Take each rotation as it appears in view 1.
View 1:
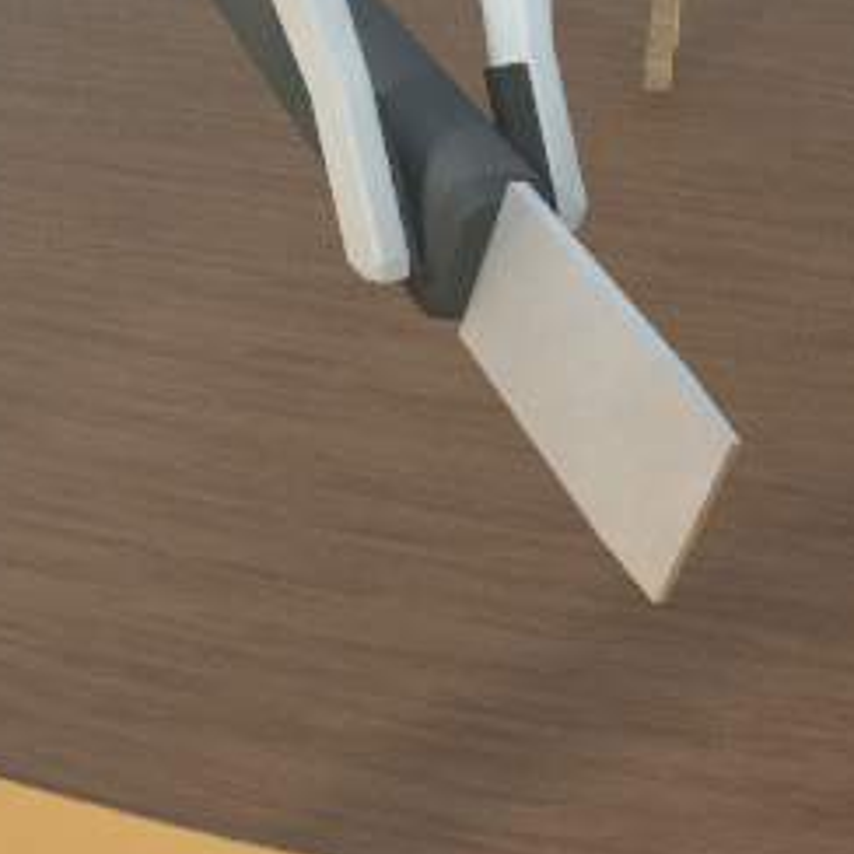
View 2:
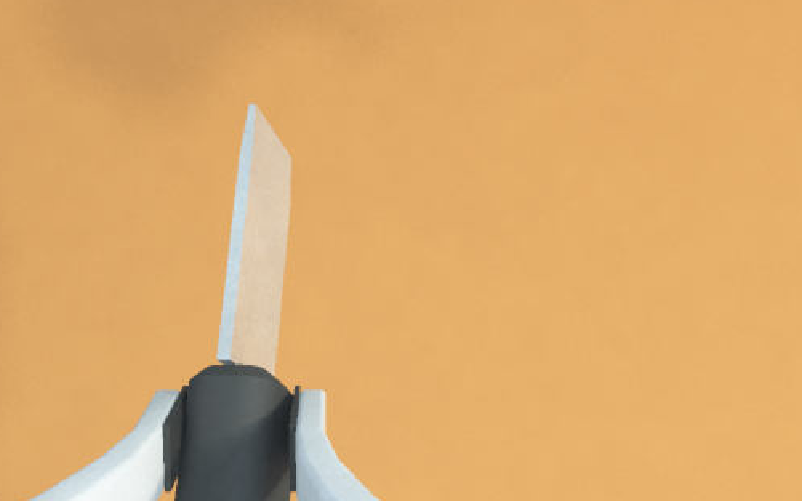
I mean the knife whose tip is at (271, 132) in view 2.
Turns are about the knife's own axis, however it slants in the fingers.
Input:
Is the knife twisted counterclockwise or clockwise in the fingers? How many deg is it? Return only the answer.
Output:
clockwise, 16 degrees
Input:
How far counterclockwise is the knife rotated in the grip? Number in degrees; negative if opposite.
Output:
-16
